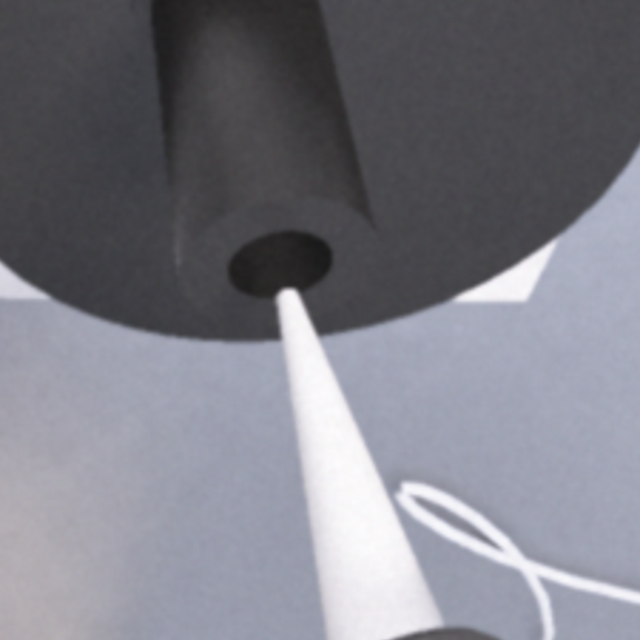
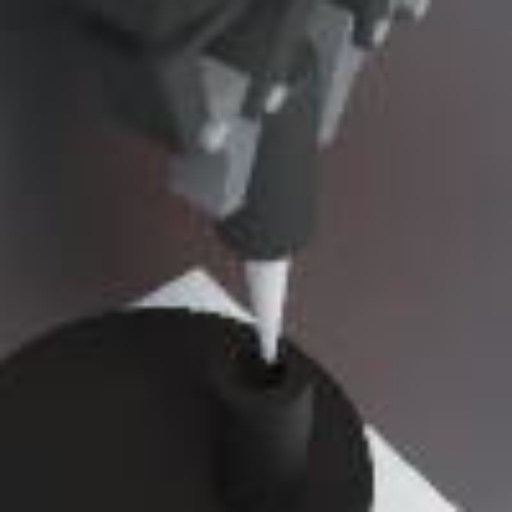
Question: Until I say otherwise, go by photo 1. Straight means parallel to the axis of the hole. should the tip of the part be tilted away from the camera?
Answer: no
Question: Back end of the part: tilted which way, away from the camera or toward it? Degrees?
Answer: Toward the camera, 2°
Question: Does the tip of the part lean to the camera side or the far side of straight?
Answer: It leans to the far side, by 2°.
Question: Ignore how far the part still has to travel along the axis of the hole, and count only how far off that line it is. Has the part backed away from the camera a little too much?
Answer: No
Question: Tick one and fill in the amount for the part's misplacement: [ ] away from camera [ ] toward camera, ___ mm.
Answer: Toward camera, 2.3 mm
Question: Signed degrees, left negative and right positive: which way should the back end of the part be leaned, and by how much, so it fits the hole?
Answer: -5°
